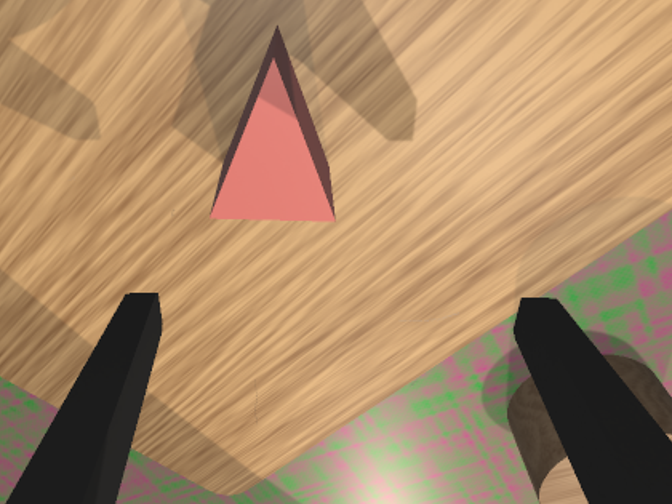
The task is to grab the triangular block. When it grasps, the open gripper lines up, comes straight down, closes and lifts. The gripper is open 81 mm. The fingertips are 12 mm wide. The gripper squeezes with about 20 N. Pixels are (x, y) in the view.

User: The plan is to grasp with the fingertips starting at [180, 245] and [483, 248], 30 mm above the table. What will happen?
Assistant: The fingers miss it, and close on air.
